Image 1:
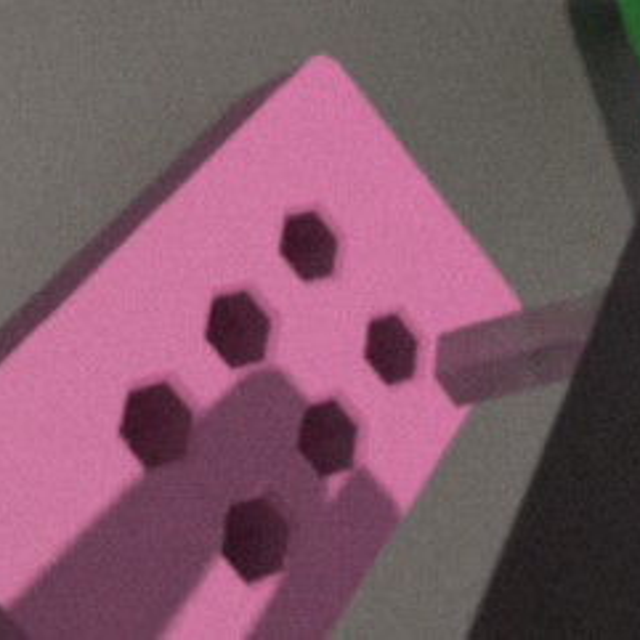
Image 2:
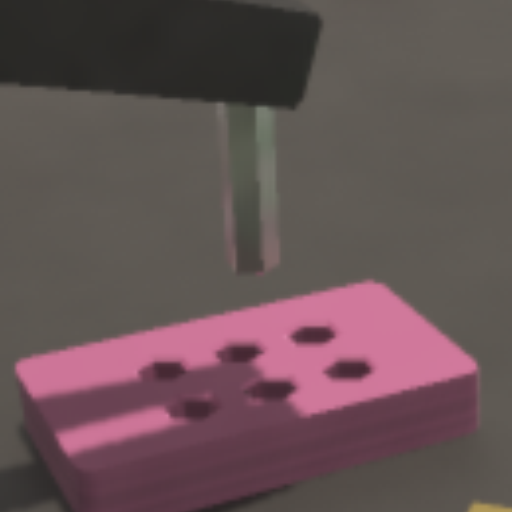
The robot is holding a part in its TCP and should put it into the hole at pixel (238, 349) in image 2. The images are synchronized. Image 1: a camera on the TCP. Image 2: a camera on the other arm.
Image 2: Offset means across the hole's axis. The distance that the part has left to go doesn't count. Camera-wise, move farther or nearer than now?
Farther

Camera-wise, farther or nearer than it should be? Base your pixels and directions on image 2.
Nearer

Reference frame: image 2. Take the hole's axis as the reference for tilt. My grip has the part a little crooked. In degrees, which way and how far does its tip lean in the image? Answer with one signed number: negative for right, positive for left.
2°

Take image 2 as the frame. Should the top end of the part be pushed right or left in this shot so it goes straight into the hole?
Left.

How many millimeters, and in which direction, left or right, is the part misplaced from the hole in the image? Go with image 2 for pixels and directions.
3.1 mm, right

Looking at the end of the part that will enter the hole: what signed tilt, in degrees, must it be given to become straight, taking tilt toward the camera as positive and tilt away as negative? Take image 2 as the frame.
4°

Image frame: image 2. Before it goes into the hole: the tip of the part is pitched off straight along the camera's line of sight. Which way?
Away from the lens
